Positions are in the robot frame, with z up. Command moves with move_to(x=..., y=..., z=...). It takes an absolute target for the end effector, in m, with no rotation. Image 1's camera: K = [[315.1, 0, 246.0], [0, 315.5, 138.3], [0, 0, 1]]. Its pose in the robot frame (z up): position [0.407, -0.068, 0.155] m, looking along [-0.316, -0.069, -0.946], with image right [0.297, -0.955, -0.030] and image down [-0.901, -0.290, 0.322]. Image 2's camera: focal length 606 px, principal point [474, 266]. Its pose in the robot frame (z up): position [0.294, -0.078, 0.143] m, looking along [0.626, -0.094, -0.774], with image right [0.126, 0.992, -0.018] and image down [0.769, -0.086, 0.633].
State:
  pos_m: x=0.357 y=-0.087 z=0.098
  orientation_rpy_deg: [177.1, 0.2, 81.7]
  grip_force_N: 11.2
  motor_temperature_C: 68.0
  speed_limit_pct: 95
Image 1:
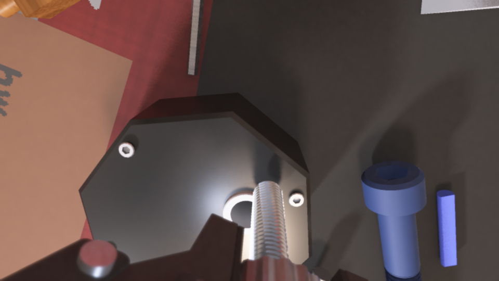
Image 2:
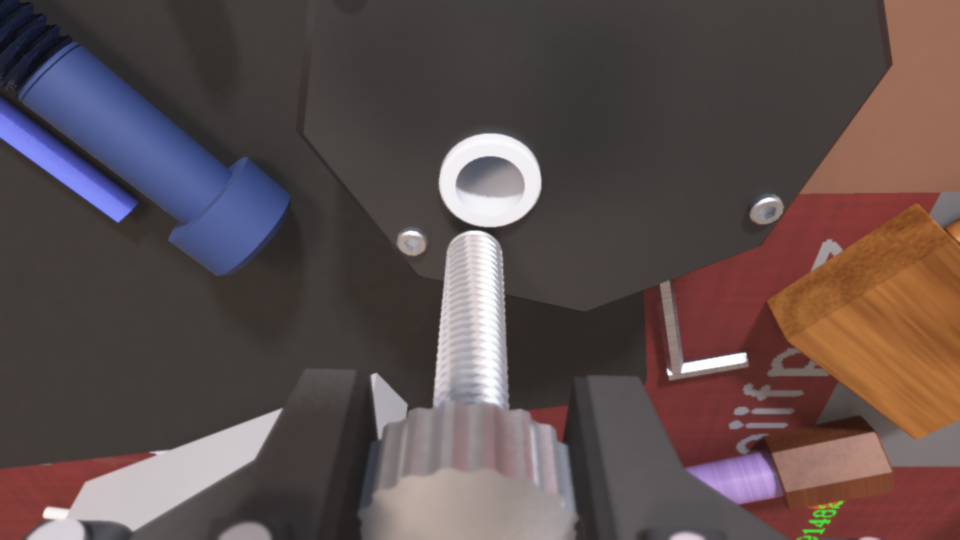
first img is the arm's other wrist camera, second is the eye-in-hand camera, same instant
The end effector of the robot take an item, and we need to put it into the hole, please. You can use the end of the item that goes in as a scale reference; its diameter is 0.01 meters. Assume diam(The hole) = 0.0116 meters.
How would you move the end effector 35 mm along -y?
move_to(x=0.357, y=-0.122, z=0.098)
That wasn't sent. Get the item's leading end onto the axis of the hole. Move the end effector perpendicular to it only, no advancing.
move_to(x=0.345, y=-0.083, z=0.098)
